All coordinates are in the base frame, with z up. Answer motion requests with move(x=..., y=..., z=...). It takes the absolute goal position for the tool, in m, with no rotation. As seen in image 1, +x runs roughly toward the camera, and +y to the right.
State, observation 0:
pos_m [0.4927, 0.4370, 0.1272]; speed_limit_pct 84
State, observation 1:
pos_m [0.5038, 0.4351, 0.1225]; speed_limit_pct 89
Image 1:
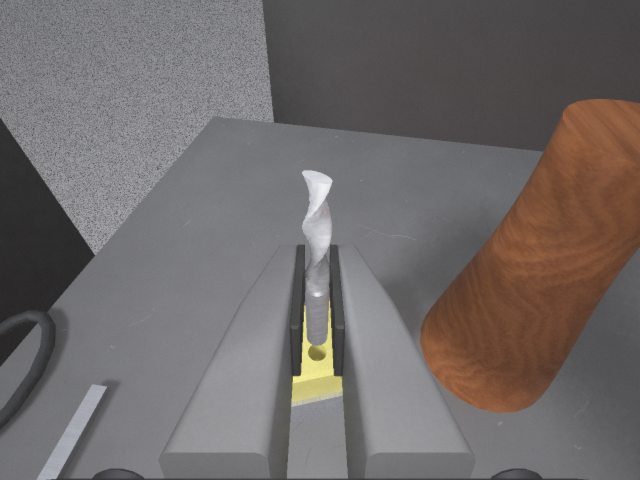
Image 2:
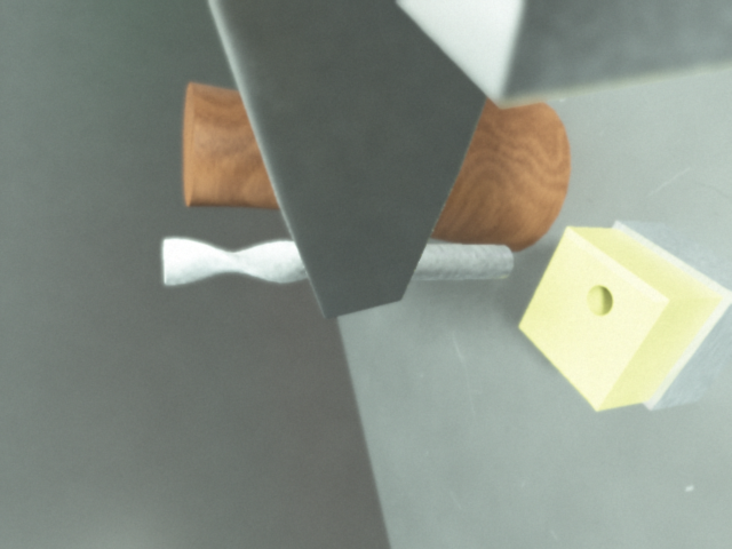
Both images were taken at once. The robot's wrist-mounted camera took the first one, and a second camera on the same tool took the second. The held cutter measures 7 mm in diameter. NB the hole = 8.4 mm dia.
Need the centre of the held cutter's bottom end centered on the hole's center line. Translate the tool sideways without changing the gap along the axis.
move(x=0.4894, y=0.4375, z=0.1225)

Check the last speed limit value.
89%
